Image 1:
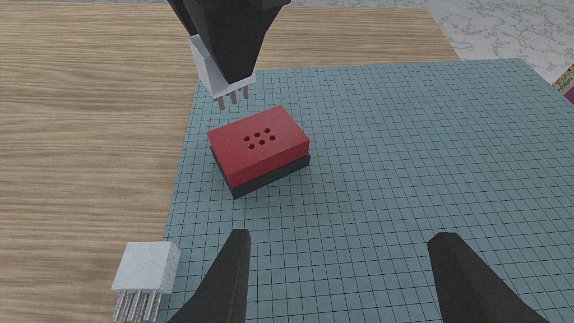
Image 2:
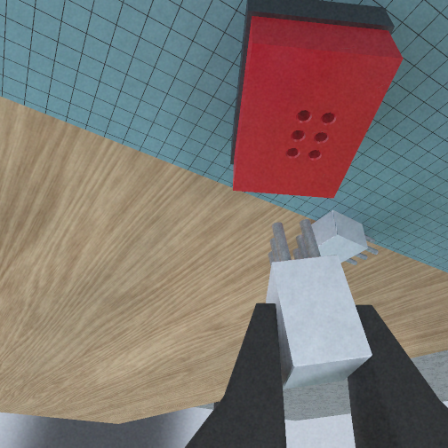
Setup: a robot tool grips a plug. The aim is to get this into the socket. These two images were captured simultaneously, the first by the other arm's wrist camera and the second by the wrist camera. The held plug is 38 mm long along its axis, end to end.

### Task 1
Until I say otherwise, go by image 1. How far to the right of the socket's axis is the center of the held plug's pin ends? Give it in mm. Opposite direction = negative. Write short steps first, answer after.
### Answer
Leading end at (231, 98), socket at (259, 138)
Gap along the axis ≈ 34.3 mm
Pushed straight in, it lands at (239, 137)
Its miss has a component of 19.1 px to the left
Scale that way ≈ 1.44 px/mm
Offset = 19.1 / 1.44 = 13.3 mm
Answer: -13.3

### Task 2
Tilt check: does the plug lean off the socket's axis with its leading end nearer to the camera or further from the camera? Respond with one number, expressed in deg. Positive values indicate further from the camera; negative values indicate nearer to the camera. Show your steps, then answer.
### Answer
If it were straight, the plug would be seen about 52° from end-on
It's seen about 44° from end-on
Its tail end leans 52 - 44 = 8° nearer to the camera, so its leading end points further from the camera
Answer: 8

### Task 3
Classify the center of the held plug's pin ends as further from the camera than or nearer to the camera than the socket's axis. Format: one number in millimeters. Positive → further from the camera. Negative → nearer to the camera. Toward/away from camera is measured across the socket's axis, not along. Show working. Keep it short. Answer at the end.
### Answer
Image 1: leading end at (231, 98), socket at (259, 138)
Image 2: leading end at (287, 238), socket at (309, 137)
Let g be the gap along the axis, d the offset away from image 1's camera, and s the offset to the right in image 1
s ≈ -13.3 mm
In image 1 it looks 25.4 mm out along the axis: 0.67 g + 0.74 d + 0.04 s = 25.4
In image 2 it looks 28.7 mm out along the axis: 0.66 g - 0.47 d - 0.59 s = 28.7
Solving: g = 34.4 mm, d = 3.9 mm
Answer: 3.9

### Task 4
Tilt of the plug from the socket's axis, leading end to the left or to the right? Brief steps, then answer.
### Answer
Leading end at (231, 98)
10 mm back along its center line: (228, 85)
If it were straight, that would be at (227, 84)
The difference has a component of 0.8 px to the right
At about 1.81 px/mm, that's 0.8 / 1.81 = 0.4 mm
Its tail end leans asin(0.4 / 10) = 2° that way, so its leading end points to the left
Answer: left

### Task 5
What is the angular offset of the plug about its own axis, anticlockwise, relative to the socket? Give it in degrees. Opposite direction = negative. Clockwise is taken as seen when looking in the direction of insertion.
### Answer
6

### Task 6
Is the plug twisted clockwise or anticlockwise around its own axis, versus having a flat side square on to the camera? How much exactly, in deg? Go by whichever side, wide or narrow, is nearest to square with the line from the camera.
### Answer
21° anticlockwise
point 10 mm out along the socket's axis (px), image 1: (258, 128)
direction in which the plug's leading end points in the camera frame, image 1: [-0.07, 0.49, 0.87]
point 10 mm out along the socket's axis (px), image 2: (313, 157)
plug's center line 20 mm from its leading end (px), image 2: (303, 301)
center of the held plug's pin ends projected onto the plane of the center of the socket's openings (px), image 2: (281, 159)
